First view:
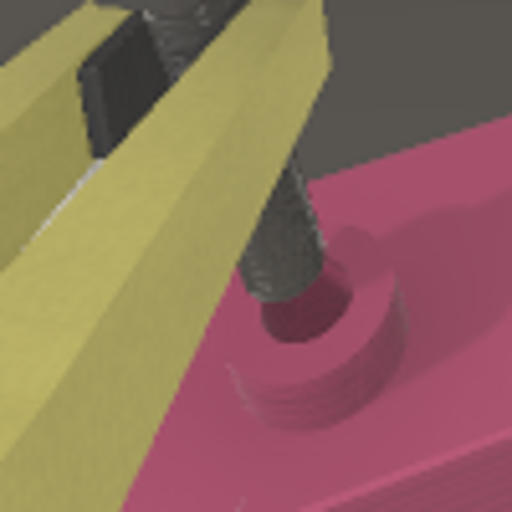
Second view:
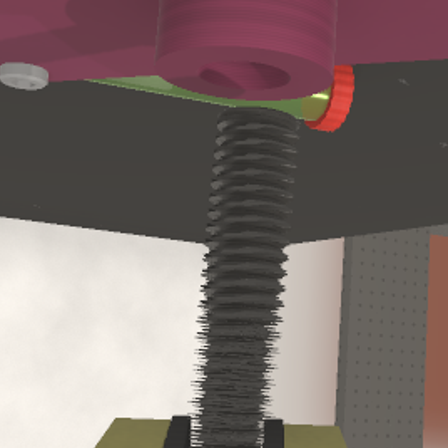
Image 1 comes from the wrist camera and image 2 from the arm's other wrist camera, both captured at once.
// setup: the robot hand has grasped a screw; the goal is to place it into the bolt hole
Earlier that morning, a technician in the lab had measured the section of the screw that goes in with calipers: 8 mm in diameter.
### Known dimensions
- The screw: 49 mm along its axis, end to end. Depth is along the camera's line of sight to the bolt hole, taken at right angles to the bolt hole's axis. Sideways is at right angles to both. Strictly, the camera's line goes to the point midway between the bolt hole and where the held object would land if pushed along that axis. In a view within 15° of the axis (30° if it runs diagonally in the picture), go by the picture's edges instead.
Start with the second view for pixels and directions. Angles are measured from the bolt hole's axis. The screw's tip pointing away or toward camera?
away
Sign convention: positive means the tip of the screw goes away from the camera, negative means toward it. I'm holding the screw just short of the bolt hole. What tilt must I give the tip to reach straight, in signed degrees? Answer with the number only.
-2
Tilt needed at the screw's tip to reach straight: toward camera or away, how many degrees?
Toward, 2°
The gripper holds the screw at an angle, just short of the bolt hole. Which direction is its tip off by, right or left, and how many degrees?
Right, 2 degrees
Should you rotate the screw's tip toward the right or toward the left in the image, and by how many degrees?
Toward the left, 2°
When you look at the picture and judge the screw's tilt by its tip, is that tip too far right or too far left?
The tip is too far right.
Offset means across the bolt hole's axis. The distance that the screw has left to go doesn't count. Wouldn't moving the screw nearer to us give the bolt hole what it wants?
Yes
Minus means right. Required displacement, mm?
1.7 mm
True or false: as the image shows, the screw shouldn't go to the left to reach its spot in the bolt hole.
False
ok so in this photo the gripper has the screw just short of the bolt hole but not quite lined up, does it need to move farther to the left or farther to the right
farther to the left
